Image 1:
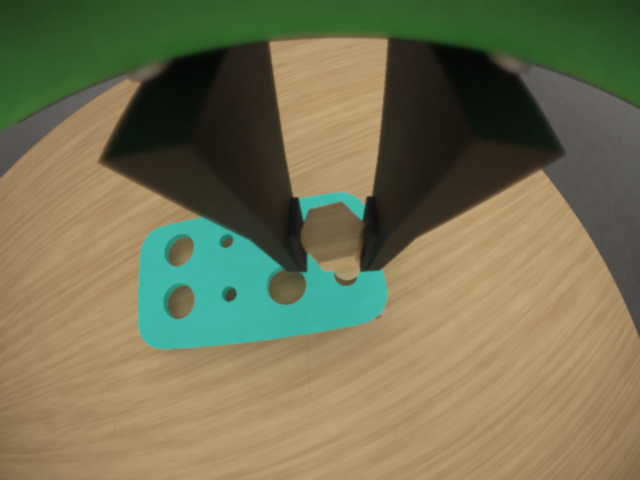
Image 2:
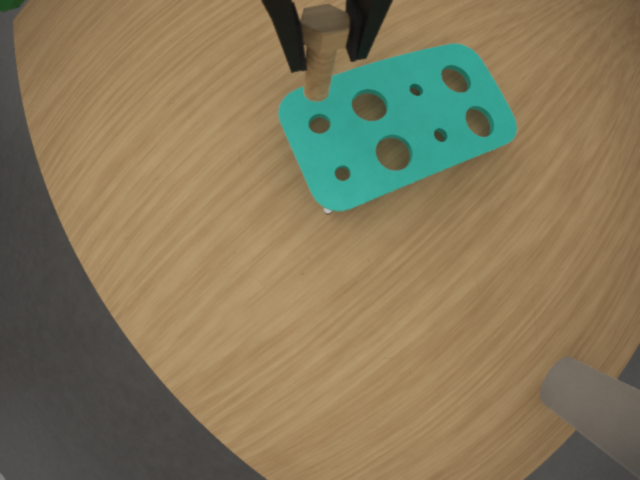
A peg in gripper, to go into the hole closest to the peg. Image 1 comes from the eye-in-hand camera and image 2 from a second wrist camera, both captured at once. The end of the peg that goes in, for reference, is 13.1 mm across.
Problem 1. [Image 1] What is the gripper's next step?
Tilt the peg's top 7 deg to the right and 8 deg away from the viewer, pivoting on its tip. Shift the peg 5 mm away from the viewer. Then push it straight in.
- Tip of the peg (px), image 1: x=347, y=266
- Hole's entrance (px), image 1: x=345, y=274
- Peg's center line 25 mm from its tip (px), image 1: x=340, y=252
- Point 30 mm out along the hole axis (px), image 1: x=348, y=256
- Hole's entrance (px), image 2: x=319, y=123
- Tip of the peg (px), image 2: x=316, y=91
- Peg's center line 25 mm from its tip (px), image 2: x=320, y=59
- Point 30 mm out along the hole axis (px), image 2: x=317, y=102
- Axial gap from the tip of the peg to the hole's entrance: 32 mm
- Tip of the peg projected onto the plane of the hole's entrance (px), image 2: x=318, y=115
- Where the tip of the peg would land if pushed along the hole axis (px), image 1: x=344, y=283
